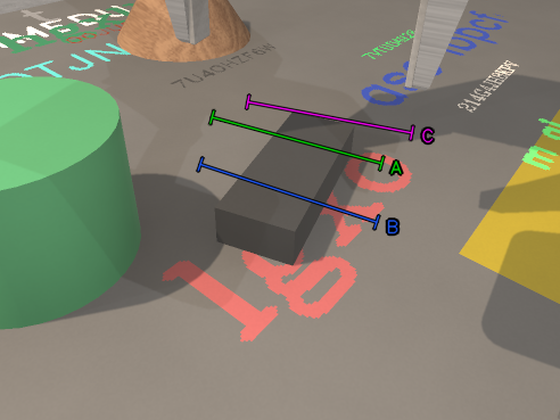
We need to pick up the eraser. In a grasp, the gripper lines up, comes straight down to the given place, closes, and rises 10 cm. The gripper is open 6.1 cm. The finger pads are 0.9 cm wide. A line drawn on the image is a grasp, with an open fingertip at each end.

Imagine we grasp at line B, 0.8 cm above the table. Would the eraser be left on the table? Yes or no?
No
